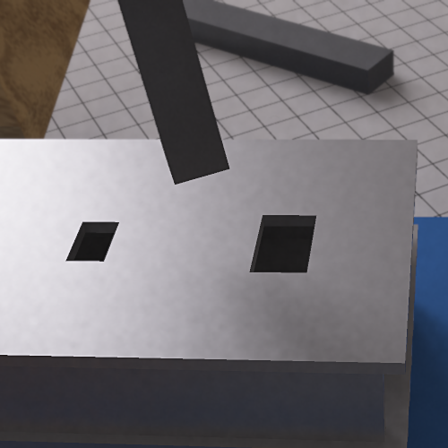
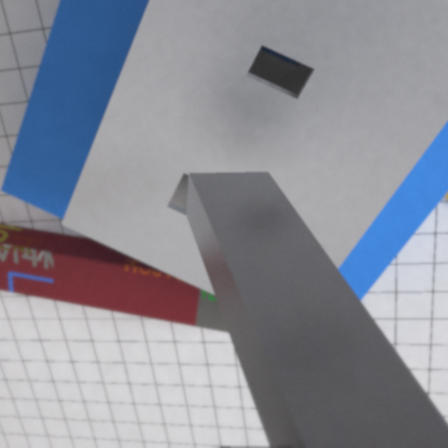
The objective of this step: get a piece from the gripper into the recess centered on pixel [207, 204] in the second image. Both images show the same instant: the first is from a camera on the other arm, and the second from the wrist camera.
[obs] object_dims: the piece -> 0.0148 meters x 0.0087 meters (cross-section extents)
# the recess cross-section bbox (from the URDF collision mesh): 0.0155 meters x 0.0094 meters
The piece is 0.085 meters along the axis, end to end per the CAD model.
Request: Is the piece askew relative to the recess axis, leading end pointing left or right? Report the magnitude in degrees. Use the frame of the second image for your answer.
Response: left, 17°
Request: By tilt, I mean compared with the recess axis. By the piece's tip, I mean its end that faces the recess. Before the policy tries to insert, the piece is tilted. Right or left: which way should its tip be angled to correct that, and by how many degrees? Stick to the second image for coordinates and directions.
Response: Right, 17 degrees
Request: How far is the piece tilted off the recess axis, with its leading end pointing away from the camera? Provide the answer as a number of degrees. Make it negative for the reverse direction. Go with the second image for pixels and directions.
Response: 7
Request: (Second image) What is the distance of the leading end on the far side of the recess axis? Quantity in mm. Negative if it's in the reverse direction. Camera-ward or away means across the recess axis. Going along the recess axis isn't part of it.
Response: -12
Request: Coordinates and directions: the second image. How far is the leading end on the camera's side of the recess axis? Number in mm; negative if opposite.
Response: 12
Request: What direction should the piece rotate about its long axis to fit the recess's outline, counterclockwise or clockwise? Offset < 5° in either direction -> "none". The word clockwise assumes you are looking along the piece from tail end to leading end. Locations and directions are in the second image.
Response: clockwise
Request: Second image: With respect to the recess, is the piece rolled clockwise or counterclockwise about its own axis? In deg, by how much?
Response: counterclockwise, 21°
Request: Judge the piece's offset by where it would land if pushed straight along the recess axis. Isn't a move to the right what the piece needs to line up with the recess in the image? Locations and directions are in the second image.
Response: No
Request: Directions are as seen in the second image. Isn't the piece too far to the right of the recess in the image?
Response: Yes
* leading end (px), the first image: [197, 164]
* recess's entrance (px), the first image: [284, 242]
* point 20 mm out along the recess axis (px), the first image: [272, 139]
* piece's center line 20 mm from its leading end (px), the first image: [159, 38]
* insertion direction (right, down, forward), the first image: [0.05, 0.73, 0.68]
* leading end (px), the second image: [226, 193]
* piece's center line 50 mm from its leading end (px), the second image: [317, 366]
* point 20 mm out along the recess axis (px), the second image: [194, 256]
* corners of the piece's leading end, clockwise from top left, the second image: [188, 172], [268, 171], [263, 213], [186, 215]
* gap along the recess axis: 15 mm
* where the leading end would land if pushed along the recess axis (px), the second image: [234, 158]
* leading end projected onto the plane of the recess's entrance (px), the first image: [210, 241]
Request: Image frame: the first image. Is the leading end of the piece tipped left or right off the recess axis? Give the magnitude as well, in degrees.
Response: right, 7°
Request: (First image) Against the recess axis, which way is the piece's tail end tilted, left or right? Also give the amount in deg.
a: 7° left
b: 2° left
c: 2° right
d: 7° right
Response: a
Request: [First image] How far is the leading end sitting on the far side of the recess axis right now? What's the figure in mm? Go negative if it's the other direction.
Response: 3
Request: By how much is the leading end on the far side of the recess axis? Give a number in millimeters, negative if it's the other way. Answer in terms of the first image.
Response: 3
